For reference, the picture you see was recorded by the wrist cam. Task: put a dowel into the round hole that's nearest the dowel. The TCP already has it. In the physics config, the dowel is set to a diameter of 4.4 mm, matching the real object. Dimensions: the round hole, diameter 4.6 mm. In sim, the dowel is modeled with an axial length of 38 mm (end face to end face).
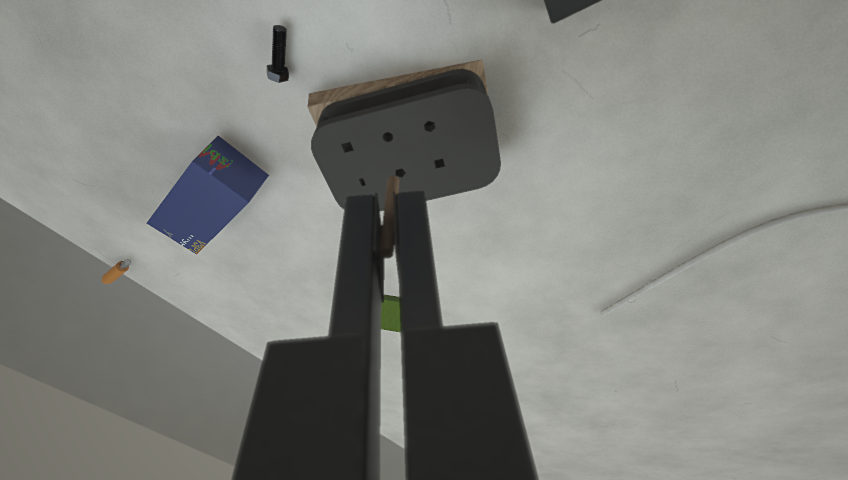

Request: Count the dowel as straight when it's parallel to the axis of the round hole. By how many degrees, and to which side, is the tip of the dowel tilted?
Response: 2° to the right
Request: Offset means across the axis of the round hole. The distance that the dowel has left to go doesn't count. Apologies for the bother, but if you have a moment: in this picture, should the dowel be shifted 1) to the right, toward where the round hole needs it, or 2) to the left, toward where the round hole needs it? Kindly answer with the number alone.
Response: 2
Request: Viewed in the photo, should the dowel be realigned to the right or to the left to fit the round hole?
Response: Left
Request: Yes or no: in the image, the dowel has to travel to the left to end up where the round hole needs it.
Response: Yes
